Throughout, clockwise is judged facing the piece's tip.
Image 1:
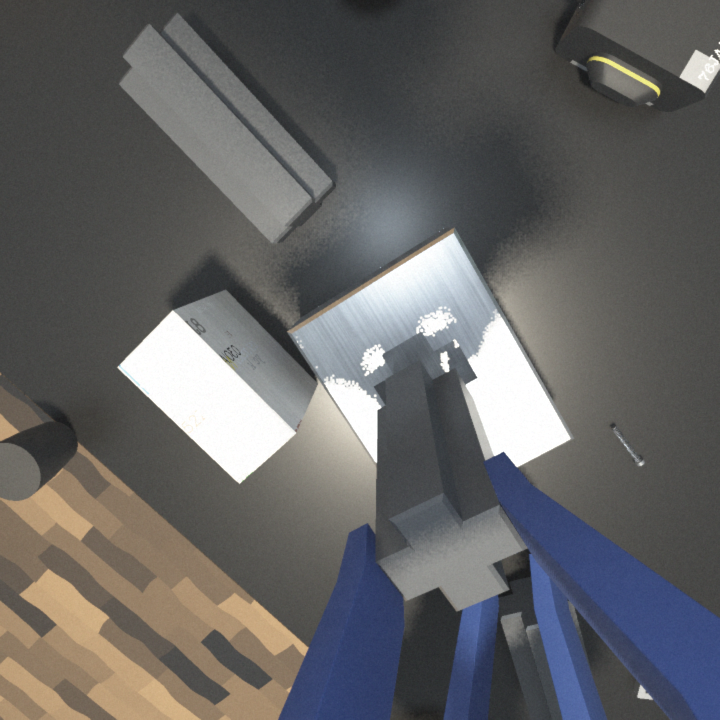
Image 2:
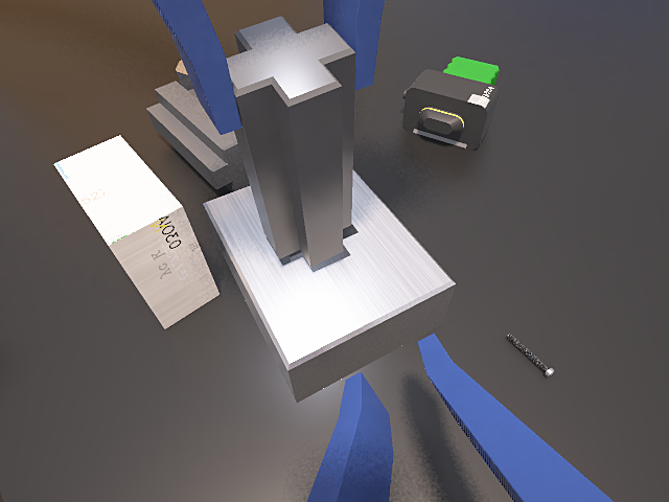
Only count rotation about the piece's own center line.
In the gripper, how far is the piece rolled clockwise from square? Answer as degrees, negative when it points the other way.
0.2
